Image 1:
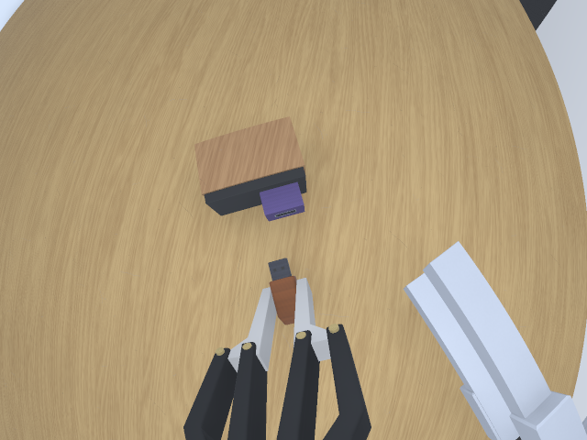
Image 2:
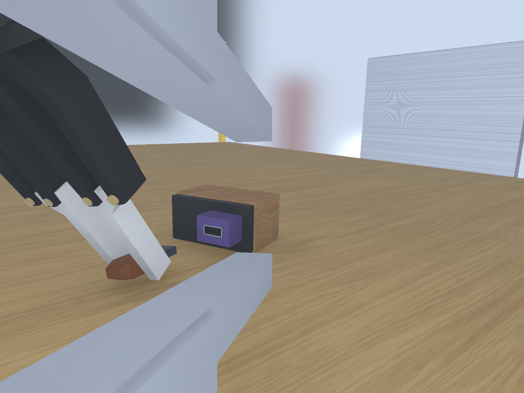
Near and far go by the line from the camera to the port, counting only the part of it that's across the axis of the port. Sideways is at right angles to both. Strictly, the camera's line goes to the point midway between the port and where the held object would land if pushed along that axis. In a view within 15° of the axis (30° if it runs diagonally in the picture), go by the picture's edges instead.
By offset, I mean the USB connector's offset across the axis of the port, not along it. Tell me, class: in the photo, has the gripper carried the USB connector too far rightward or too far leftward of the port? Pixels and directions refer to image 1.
It has carried it too far leftward.
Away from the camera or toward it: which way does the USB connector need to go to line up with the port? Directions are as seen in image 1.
toward
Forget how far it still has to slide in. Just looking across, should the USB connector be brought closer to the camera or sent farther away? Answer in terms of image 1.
closer
